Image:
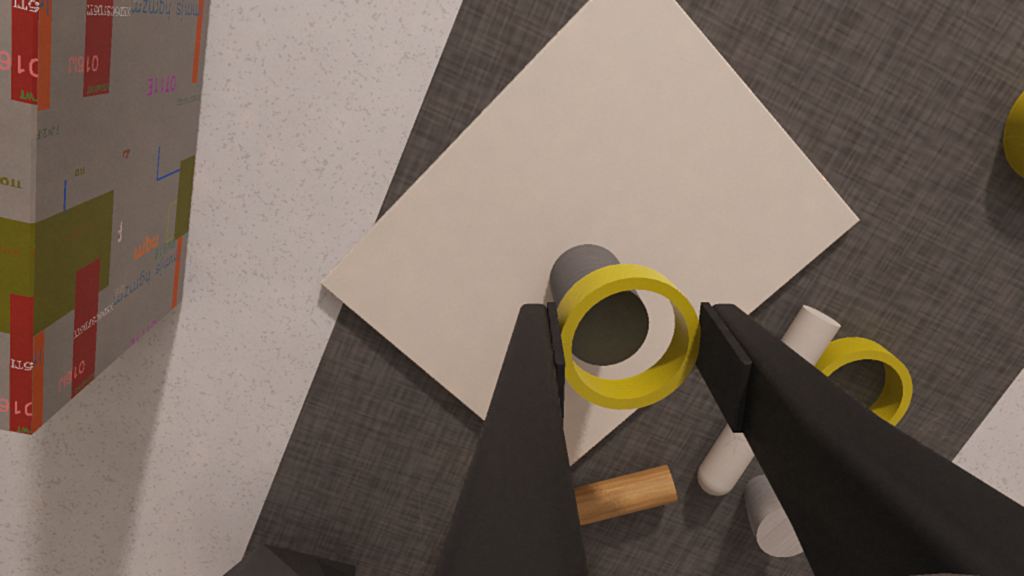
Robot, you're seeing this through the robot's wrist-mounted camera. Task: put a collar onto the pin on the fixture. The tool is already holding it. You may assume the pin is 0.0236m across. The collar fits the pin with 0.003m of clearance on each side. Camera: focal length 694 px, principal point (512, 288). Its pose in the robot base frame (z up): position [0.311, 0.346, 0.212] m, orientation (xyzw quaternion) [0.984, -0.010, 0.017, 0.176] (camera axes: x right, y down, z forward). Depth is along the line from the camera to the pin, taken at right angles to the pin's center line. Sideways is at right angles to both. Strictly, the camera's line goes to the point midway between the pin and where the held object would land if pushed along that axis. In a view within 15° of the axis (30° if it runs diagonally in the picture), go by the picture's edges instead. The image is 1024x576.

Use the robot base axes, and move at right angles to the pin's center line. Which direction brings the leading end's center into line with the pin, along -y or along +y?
-y
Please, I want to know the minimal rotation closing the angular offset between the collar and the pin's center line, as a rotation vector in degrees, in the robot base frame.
[0, -4, 0]
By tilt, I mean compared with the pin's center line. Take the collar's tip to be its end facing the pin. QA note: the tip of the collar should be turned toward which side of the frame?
Right
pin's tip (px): (605, 326)
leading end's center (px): (619, 328)
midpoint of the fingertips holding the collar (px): (626, 332)
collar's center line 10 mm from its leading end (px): (629, 344)
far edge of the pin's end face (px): (621, 362)
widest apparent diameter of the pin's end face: 88 px
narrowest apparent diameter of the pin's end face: 79 px
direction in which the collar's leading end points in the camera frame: [-0.11, -0.34, 0.93]
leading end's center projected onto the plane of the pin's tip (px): (616, 322)
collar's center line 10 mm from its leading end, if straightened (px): (626, 344)
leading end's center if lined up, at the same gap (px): (608, 333)
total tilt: 4°
